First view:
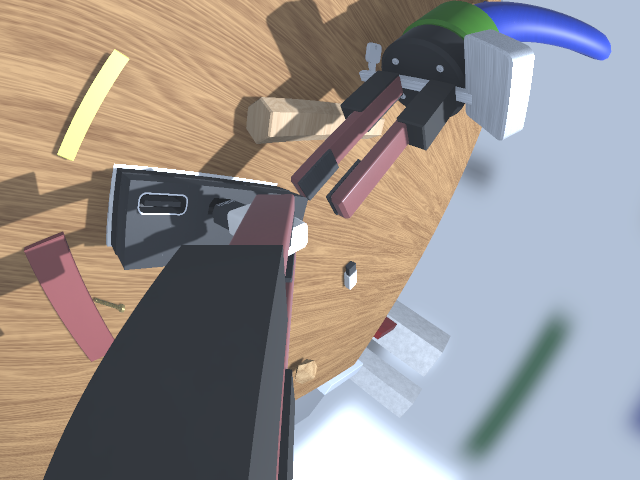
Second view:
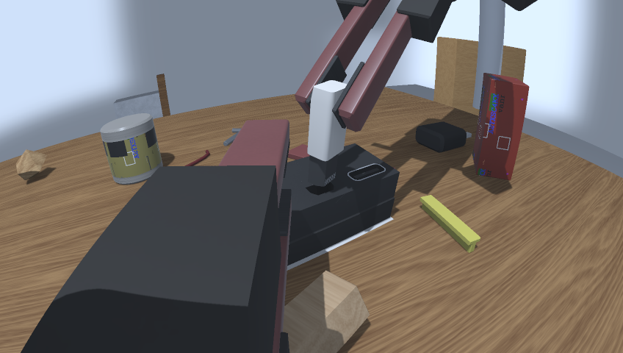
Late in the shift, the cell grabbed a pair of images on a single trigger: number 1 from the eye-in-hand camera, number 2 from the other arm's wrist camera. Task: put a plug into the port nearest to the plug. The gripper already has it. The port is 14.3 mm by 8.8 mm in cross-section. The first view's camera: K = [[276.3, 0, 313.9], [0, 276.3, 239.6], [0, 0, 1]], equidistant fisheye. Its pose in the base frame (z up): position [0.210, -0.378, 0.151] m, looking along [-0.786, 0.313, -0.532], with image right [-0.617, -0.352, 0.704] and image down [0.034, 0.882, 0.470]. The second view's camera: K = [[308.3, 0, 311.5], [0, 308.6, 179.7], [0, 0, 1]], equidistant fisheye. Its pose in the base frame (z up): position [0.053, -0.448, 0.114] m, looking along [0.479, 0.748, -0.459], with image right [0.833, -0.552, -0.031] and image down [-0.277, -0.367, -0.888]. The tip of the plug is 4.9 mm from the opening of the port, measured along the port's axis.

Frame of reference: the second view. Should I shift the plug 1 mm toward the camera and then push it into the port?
Not yet. Twist the plug 19° clockwise, as seen from its tail end. Then make that move, and push it straight in.
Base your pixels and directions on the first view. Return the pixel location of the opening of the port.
(220, 206)
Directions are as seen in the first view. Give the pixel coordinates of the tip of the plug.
(224, 209)
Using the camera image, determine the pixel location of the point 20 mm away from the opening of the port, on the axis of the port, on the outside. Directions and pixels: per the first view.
(242, 218)
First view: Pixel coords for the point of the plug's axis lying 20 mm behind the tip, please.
(247, 220)
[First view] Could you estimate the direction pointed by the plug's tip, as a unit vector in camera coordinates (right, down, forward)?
[-0.76, -0.31, 0.58]
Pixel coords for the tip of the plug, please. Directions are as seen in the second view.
(322, 179)
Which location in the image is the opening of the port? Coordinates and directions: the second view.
(321, 188)
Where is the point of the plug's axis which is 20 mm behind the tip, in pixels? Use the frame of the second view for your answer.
(326, 144)
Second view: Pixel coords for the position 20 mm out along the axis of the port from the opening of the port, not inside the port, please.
(323, 154)
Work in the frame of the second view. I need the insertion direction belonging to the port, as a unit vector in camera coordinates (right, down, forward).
[-0.04, 0.83, 0.56]
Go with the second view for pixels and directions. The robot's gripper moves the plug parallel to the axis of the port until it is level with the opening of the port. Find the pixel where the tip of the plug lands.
(322, 187)
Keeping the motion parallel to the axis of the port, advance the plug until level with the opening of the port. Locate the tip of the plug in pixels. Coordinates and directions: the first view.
(219, 207)
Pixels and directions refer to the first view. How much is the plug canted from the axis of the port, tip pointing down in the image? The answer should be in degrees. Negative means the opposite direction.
2
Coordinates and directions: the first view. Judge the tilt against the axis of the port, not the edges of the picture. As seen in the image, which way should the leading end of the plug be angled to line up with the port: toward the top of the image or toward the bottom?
top
